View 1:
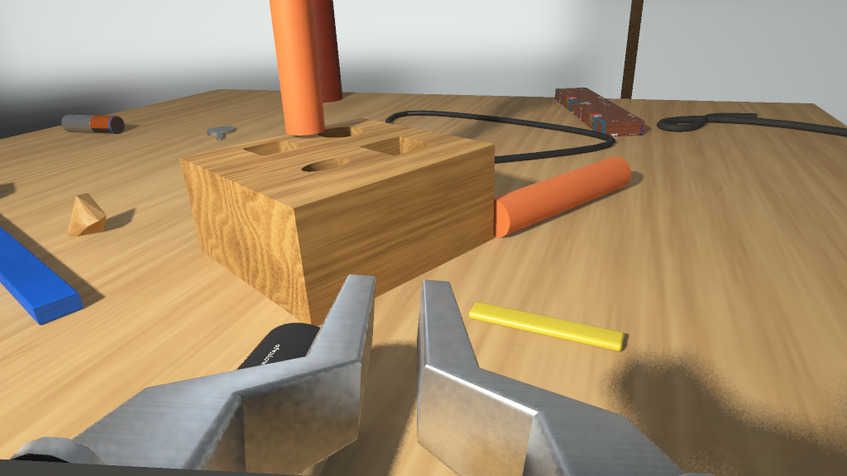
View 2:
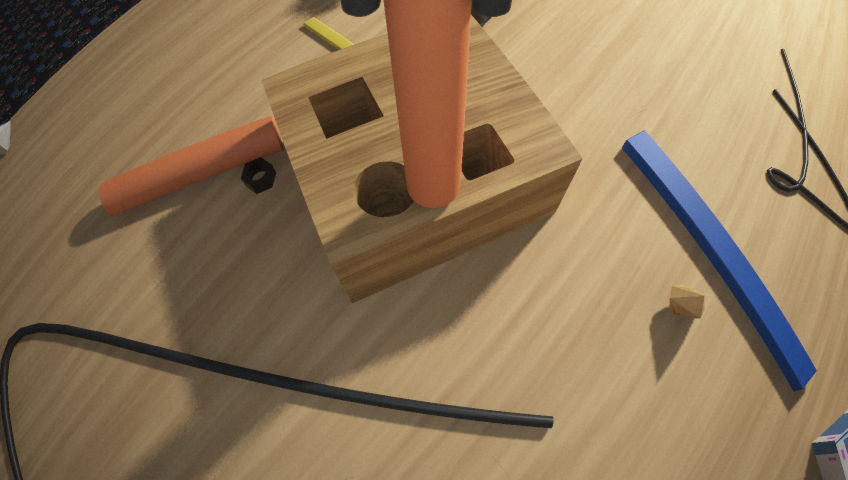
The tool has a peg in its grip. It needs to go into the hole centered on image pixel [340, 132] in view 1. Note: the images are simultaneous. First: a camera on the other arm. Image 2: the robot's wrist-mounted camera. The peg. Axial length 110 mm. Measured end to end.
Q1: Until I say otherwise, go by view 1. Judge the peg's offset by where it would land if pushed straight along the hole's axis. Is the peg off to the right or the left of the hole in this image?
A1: The left

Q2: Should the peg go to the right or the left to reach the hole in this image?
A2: The right

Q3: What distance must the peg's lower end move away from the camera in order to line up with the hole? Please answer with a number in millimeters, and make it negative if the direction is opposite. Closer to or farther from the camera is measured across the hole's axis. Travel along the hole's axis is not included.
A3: +2.6

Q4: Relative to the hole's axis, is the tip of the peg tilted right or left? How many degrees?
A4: Left, 1.1°
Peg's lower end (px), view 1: (305, 130)
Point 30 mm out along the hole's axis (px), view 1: (334, 75)
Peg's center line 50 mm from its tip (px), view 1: (294, 30)
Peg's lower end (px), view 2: (433, 184)
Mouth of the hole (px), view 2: (385, 188)
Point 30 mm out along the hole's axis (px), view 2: (378, 144)
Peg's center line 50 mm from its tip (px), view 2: (430, 99)
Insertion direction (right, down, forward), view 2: [0.01, 0.40, 0.92]
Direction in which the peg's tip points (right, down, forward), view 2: [0.03, 0.40, 0.92]
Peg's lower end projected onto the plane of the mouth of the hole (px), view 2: (433, 187)
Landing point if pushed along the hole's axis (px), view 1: (306, 136)

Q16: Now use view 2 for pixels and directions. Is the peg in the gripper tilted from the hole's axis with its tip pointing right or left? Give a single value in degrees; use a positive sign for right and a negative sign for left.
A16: +1.1
